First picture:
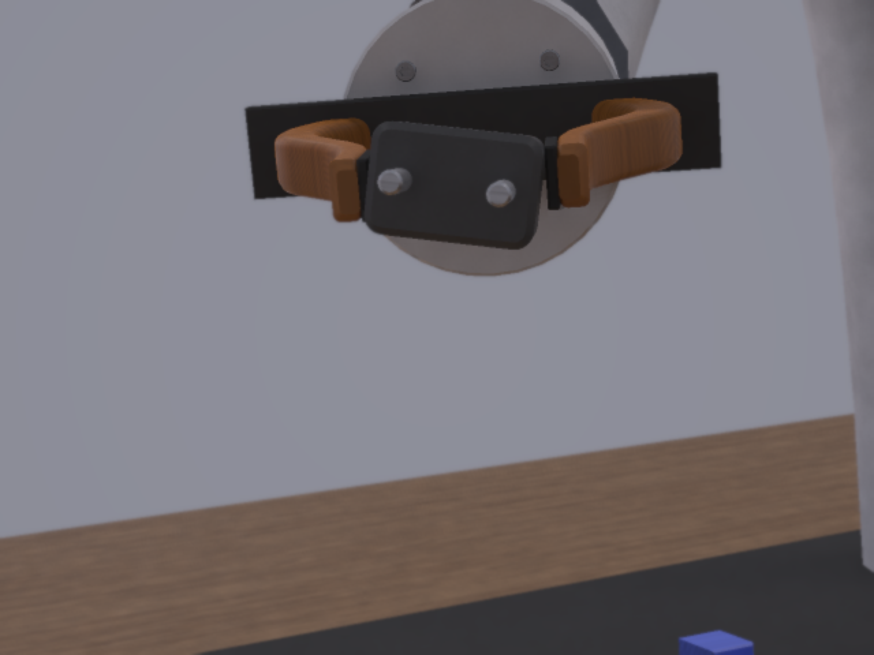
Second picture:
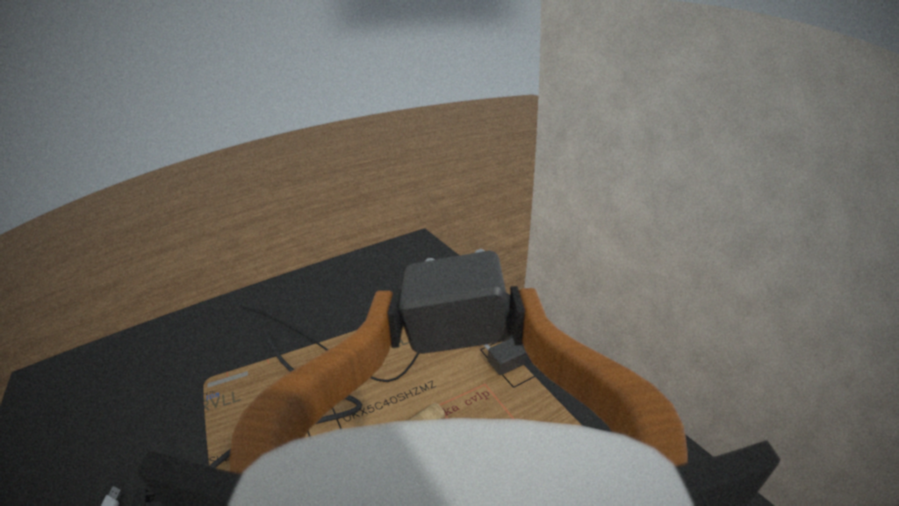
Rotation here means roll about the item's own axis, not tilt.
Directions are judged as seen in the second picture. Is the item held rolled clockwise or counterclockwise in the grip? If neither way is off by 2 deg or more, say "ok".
Counterclockwise

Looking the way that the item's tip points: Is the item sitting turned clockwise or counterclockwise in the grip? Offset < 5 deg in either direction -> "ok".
Counterclockwise

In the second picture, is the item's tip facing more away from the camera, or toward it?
Away
